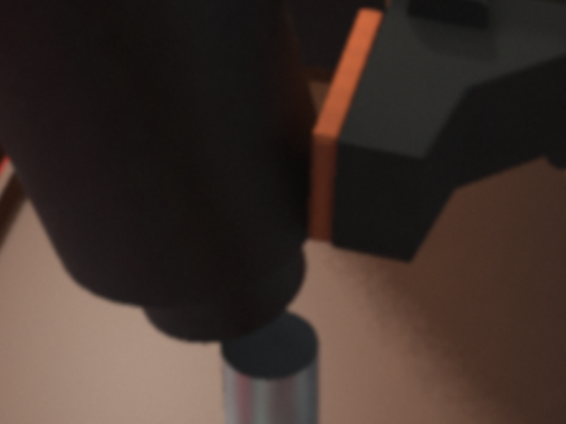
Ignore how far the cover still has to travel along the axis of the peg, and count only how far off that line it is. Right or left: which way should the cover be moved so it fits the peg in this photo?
right
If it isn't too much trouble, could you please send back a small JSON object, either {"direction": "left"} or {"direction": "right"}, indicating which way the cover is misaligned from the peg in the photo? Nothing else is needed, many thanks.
{"direction": "left"}
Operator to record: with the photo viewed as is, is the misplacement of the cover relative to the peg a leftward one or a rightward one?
Leftward
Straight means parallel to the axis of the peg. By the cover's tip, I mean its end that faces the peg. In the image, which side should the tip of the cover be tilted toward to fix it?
Left
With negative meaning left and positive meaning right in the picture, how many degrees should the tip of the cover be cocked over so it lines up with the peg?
-13°
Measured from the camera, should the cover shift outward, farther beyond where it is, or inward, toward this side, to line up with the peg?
Inward
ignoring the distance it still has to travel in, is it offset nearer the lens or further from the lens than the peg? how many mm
further from the lens, 2.3 mm
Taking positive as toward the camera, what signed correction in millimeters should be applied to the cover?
+2.3 mm
